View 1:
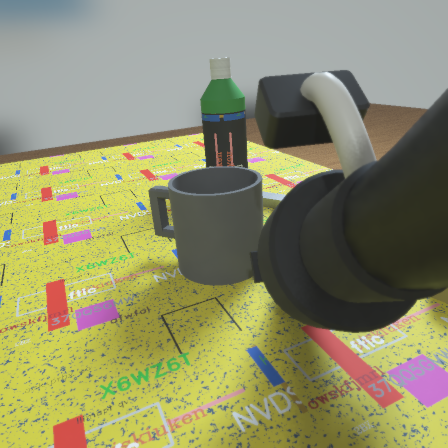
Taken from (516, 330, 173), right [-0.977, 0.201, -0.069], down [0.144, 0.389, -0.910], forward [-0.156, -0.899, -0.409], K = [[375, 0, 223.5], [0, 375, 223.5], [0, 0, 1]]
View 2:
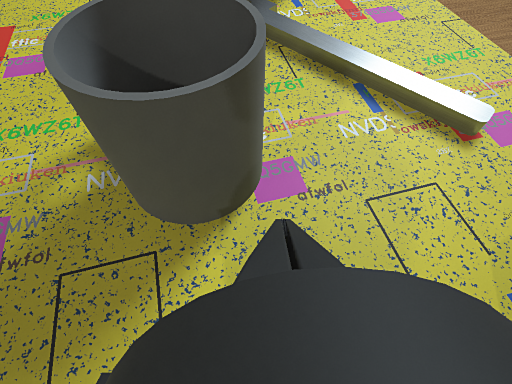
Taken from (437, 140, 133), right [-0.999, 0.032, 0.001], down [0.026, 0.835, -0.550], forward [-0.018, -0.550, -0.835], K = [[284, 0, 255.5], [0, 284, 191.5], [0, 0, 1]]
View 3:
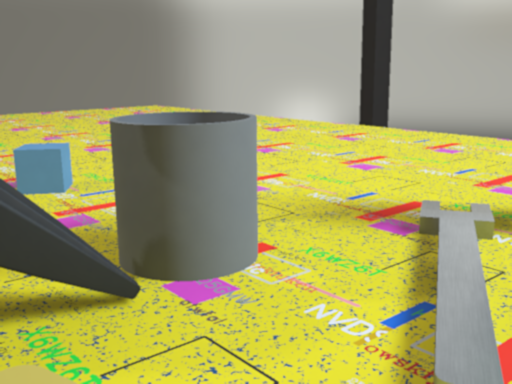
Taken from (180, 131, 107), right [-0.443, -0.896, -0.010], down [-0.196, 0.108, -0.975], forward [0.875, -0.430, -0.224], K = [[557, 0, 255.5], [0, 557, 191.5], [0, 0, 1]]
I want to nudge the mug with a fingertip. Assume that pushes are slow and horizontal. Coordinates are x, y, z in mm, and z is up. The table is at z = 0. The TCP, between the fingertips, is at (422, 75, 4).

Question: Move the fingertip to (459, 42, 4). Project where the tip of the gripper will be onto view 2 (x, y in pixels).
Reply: (212, 174)

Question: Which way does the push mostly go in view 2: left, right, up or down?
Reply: left

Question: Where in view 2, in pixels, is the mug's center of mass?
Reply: (176, 118)

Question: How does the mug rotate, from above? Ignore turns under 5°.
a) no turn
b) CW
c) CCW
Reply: a
